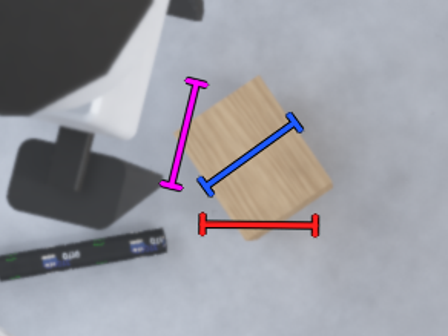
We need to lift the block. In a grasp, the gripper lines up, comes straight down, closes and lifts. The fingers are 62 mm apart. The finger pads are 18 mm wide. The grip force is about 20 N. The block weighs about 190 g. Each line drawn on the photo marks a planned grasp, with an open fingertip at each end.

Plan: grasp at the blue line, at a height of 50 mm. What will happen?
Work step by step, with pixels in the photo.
Open fingertips: (205, 186) and (294, 122)
Way in: clear.
The fingers overlap it by 32 mm from their tips.
Width at the pads: 56 mm
Once gripped, the pads press on it head-on.
Weight: about 190 g
Center of mass: (257, 162), 5 mm horizontally from the middle of where it's gripped
The pads can hold that.
Answer: It's held firmly, and lifts cleanly.
